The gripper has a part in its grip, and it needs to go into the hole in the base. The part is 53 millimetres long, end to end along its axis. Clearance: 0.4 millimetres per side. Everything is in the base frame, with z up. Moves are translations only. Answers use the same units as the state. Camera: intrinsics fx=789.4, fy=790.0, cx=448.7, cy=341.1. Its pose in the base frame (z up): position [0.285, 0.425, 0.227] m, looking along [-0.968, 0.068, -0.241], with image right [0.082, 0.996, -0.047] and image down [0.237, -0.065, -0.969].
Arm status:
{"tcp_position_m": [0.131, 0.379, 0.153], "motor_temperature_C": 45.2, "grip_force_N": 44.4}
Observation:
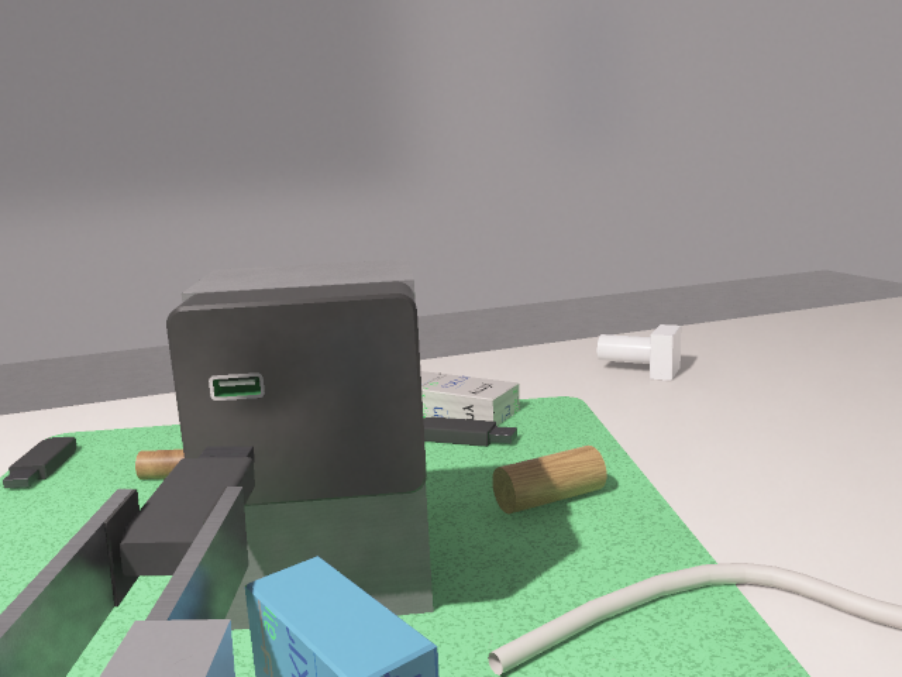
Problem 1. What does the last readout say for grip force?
44.4 N

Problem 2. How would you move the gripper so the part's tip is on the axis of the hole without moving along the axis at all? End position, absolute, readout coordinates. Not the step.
[0.131, 0.378, 0.165]
